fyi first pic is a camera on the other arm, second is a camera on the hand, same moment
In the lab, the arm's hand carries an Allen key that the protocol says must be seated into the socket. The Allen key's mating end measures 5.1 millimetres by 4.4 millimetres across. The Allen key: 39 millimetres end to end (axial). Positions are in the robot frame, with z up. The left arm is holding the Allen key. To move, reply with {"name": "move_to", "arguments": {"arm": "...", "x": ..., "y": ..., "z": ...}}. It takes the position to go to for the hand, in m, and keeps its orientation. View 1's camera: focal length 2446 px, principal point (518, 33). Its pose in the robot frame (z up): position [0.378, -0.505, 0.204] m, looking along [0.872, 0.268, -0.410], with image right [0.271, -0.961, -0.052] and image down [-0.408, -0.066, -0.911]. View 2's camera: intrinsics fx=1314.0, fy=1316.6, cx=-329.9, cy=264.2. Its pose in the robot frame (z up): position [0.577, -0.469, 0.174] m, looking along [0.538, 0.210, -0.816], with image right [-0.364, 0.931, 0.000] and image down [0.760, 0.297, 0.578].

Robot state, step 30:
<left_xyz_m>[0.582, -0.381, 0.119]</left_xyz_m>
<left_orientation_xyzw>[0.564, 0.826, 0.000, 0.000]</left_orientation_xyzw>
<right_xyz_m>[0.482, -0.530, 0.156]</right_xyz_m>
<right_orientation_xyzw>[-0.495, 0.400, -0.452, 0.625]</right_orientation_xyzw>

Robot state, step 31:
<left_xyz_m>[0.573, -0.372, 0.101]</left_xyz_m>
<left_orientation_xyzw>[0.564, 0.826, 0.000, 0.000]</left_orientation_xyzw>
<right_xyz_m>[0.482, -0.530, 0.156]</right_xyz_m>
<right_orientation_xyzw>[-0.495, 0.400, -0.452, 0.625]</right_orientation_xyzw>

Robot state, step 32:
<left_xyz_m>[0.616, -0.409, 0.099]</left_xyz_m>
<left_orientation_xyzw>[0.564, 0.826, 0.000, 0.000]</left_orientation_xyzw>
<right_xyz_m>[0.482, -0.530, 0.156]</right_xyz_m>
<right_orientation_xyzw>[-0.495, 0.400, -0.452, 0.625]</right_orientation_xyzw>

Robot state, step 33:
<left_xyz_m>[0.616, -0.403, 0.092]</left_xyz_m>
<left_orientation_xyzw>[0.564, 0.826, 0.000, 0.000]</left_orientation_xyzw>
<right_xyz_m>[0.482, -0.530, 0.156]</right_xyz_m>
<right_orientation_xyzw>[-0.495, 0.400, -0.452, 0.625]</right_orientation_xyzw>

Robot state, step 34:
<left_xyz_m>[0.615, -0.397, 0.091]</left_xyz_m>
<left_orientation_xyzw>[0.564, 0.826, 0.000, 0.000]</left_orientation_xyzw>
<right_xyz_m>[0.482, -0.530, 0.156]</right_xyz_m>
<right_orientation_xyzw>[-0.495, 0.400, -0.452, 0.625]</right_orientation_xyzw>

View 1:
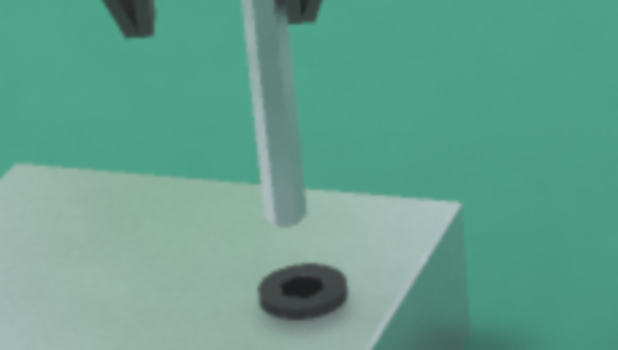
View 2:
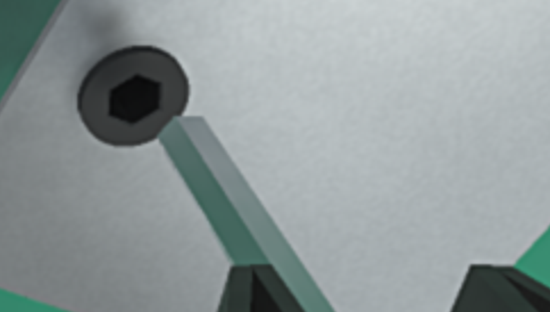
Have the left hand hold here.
{"name": "move_to", "arguments": {"arm": "left", "x": 0.615, "y": -0.397, "z": 0.091}}
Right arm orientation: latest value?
[-0.495, 0.400, -0.452, 0.625]
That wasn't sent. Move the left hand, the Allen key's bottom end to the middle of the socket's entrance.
{"name": "move_to", "arguments": {"arm": "left", "x": 0.617, "y": -0.397, "z": 0.080}}
